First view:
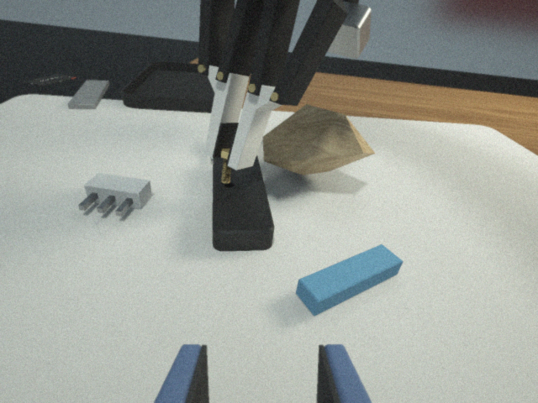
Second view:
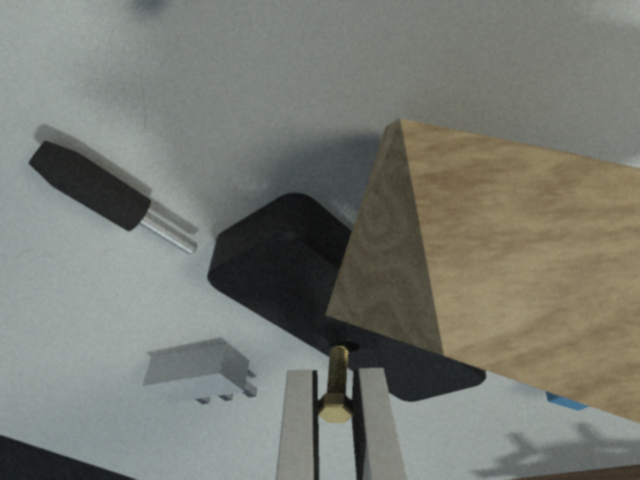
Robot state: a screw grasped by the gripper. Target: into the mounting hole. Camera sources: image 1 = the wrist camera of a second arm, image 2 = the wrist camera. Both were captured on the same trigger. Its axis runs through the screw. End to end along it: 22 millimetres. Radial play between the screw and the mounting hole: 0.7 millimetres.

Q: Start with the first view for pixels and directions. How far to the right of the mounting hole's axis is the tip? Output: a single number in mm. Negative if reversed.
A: -2
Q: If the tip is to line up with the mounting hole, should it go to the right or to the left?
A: Right
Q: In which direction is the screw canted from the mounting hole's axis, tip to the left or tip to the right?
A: Left
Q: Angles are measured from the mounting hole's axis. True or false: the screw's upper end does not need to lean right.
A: true
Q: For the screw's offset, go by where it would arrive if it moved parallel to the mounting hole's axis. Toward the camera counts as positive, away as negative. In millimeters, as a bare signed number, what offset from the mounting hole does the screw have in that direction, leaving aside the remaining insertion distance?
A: -1
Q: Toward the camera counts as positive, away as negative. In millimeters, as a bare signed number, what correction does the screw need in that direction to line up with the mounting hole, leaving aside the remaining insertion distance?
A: 1
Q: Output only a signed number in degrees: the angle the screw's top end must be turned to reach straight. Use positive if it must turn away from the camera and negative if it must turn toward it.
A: -8
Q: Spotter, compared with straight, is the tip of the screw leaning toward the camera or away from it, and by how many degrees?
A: Toward the camera, 8°
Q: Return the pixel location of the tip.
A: [225, 181]
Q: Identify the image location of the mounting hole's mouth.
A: [229, 184]
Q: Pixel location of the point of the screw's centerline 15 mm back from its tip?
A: [227, 161]
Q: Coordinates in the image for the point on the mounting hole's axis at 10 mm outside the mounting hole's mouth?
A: [229, 172]
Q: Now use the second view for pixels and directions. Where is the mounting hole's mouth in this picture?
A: [348, 346]
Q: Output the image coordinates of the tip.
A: [339, 351]
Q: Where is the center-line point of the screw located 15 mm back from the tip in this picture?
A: [336, 392]
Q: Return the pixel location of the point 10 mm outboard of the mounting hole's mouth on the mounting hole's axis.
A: [347, 376]
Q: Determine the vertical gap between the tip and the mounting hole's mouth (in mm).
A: 2
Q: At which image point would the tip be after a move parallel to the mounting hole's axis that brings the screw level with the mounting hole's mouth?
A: [339, 346]
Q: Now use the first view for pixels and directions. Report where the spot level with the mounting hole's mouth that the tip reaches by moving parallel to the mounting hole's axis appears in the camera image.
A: [225, 183]
